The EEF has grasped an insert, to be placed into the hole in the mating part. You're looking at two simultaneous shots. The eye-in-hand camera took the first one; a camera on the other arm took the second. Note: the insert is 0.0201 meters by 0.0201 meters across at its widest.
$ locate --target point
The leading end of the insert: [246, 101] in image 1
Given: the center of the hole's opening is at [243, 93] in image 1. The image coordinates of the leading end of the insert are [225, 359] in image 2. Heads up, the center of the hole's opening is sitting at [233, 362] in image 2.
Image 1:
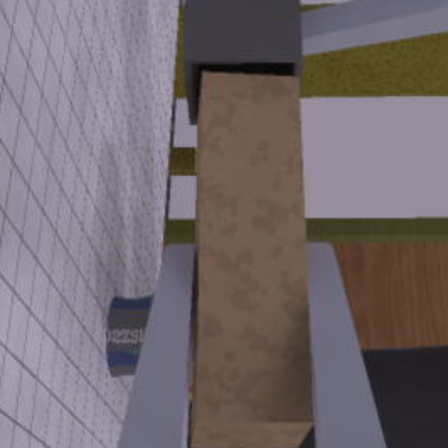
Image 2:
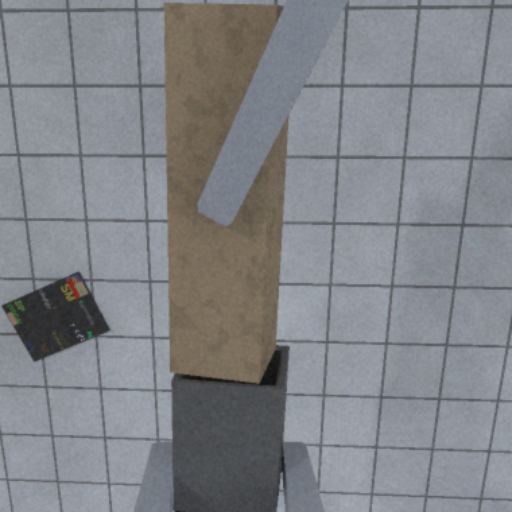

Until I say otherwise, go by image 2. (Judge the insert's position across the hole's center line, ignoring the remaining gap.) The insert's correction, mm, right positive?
2.1 mm
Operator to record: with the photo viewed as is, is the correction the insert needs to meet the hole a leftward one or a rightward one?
Rightward
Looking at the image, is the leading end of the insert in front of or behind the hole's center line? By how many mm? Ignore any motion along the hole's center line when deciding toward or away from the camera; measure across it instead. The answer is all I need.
0.4 mm in front
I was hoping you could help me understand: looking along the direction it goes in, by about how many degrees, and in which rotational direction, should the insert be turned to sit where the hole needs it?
6° counterclockwise
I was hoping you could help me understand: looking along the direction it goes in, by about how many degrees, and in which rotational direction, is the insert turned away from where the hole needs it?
6° clockwise
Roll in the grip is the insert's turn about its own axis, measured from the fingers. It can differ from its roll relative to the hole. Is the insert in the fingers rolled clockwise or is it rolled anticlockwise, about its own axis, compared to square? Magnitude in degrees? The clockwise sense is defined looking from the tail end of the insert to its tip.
6° clockwise
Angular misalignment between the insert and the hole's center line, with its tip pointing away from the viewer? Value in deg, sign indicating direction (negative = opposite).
0
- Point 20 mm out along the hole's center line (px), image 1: [243, 175]
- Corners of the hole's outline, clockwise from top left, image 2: [197, 342], [281, 348], [275, 385], [181, 377]
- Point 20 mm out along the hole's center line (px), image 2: [236, 278]
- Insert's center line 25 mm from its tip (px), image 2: [227, 252]
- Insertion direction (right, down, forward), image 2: [-0.02, 0.89, 0.46]
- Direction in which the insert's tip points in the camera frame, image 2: [-0.02, 0.89, 0.46]
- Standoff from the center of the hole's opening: 0.7 mm
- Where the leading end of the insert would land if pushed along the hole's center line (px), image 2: [224, 362]
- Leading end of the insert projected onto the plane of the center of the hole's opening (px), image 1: [246, 98]
